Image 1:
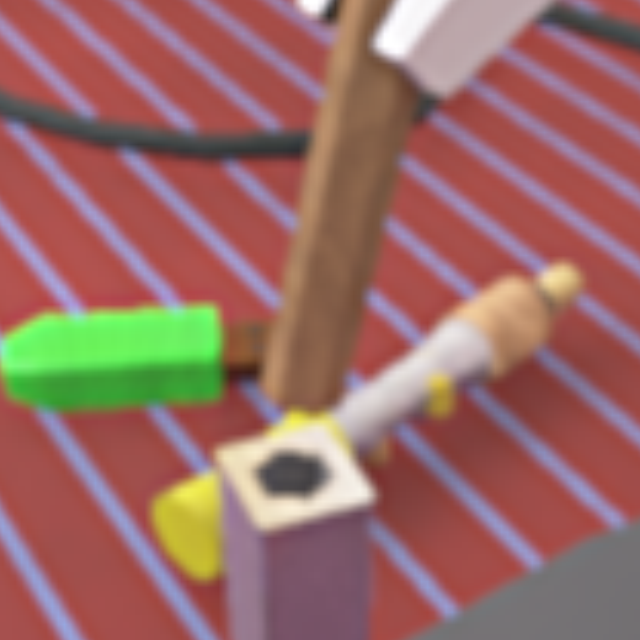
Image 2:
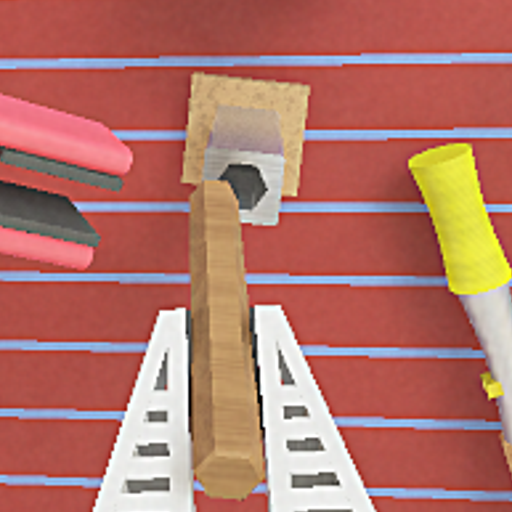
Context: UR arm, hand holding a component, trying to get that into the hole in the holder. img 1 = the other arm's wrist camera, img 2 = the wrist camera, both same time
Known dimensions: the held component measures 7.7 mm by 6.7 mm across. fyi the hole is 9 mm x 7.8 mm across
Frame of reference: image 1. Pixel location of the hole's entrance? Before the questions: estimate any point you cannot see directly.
(293, 474)

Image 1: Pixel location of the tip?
(300, 401)

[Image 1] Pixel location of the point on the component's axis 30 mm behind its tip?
(377, 63)

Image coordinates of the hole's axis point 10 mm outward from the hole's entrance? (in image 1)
(290, 391)

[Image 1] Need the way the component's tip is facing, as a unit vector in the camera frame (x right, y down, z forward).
[-0.22, 0.81, 0.55]

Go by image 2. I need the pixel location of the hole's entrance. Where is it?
(241, 186)

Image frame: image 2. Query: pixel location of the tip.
(213, 197)

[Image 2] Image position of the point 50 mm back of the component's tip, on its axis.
(227, 436)

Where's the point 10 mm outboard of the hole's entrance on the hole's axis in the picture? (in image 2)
(240, 201)

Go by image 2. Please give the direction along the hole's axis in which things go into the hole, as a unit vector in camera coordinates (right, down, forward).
[0.11, -0.10, 0.99]

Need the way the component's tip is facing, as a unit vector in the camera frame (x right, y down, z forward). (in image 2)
[0.03, -0.39, 0.92]

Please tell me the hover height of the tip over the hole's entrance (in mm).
11.7 mm

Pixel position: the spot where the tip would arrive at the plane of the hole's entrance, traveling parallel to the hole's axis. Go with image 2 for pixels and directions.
(216, 180)

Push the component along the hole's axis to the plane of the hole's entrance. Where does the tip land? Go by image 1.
(303, 500)

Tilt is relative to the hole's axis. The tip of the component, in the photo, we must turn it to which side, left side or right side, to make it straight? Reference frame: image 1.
right

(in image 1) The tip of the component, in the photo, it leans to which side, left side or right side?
left

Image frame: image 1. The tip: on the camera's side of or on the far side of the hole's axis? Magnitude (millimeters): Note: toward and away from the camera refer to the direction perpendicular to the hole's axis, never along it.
camera's side, 4.2 mm

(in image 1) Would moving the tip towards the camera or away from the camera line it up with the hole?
away

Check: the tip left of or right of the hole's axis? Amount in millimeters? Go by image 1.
right, 0.9 mm

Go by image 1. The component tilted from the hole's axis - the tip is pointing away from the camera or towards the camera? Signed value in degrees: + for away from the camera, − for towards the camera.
-12

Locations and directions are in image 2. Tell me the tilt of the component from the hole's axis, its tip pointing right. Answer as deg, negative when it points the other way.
-4

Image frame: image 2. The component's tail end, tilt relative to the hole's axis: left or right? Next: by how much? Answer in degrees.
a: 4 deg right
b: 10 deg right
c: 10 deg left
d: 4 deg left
a
